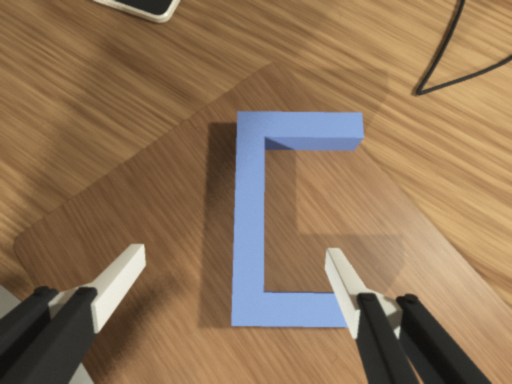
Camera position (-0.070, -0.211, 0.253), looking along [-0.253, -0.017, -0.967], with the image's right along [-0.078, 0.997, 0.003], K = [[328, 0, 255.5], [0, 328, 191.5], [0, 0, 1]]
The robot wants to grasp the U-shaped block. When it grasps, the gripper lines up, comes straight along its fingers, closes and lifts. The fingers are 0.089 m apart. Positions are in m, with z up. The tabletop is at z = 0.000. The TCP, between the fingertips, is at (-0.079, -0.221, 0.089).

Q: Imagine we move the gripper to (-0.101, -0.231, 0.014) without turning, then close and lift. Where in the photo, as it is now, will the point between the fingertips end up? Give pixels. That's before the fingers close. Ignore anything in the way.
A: (230, 231)

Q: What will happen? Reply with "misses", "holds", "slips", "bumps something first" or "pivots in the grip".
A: holds

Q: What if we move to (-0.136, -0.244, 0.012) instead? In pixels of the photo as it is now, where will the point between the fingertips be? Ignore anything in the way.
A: (218, 185)

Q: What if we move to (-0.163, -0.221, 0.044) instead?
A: (250, 137)
